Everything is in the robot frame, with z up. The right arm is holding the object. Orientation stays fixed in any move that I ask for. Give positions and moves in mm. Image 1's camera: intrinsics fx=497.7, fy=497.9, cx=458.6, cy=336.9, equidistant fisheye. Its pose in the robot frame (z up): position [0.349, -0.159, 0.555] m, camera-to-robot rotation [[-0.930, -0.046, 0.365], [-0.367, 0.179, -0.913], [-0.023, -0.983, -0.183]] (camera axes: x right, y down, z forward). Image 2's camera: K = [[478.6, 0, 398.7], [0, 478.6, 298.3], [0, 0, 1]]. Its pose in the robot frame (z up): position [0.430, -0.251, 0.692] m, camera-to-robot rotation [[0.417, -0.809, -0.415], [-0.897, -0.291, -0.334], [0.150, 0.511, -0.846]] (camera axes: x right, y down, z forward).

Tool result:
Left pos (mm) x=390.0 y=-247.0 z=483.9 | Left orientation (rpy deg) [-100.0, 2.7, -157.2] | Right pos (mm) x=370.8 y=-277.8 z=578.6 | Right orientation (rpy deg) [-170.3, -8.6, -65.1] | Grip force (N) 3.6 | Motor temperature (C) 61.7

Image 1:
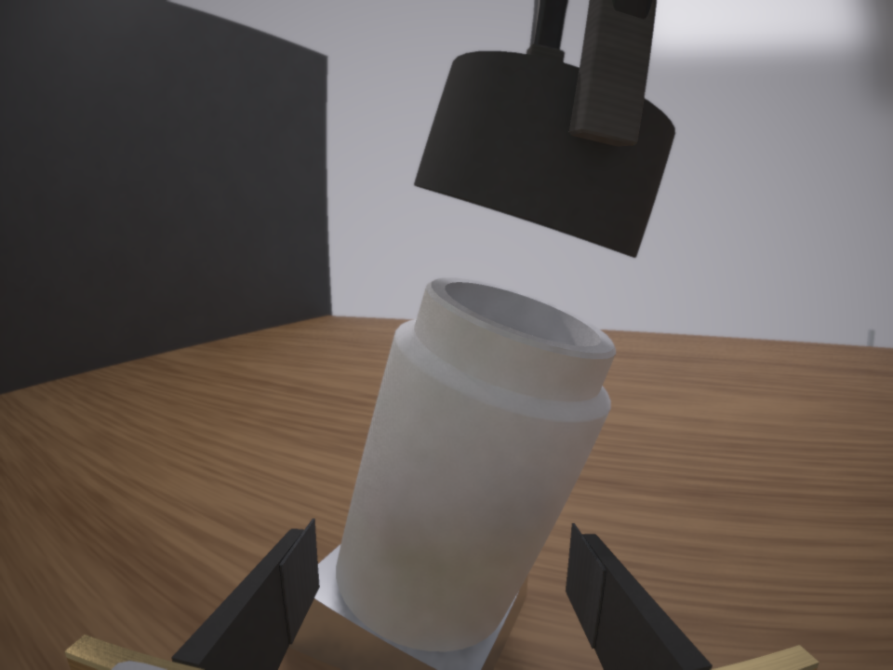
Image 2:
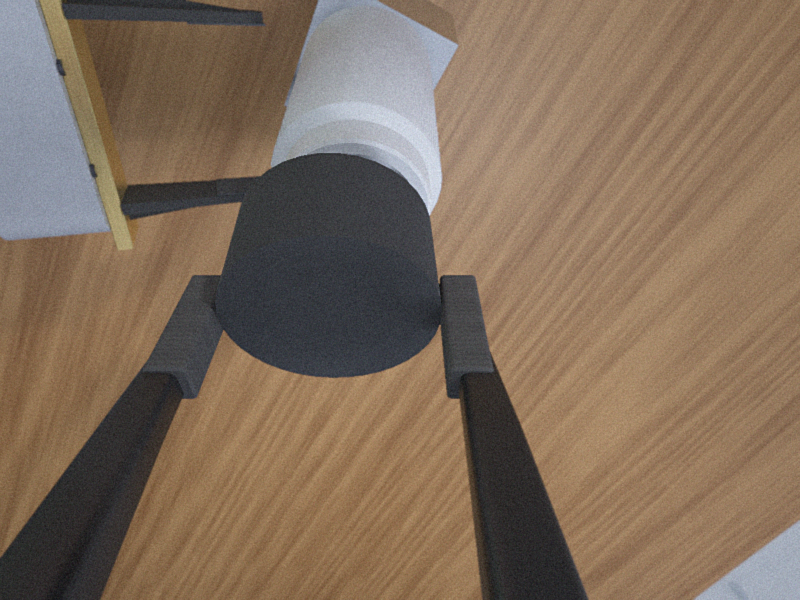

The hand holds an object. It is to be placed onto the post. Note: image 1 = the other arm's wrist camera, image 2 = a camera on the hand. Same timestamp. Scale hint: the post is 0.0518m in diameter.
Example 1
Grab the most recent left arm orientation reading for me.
[-100.0, 2.7, -157.2]
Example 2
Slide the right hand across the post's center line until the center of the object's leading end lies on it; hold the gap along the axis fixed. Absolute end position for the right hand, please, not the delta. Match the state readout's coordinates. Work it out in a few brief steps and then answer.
Now at x=370.8 y=-277.8 z=578.6
Move by x=-5.4 y=-6.4 z=-1.9
x: 370.8 - 5.4 = 365.4
y: -277.8 - 6.4 = -284.2
z: 578.6 - 1.9 = 576.7
=> x=365.4 y=-284.2 z=576.7
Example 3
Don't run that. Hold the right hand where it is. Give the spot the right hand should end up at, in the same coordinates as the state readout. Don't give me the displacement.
x=370.8 y=-277.8 z=578.6
